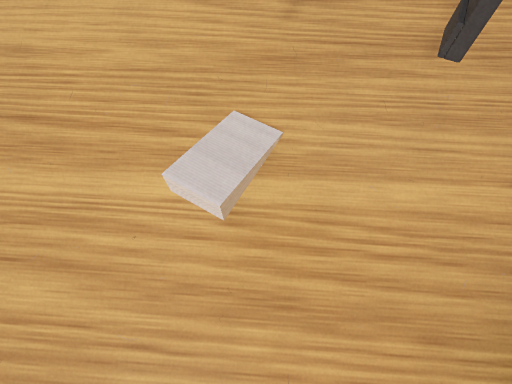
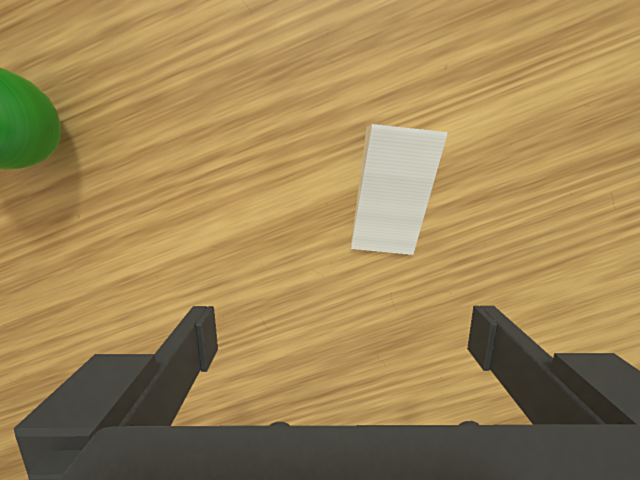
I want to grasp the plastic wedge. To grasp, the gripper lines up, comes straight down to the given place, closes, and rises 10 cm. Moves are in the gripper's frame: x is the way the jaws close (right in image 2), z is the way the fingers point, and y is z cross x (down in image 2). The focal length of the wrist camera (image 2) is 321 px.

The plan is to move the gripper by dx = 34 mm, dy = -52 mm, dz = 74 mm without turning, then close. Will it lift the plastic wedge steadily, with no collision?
Yes

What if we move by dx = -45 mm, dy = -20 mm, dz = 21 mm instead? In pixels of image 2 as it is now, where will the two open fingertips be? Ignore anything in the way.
(127, 263) and (355, 263)

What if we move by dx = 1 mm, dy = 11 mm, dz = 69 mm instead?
(253, 284) and (418, 284)

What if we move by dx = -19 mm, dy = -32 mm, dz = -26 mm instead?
(119, 279) and (459, 279)

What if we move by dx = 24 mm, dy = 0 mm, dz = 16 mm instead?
(279, 309) and (506, 308)
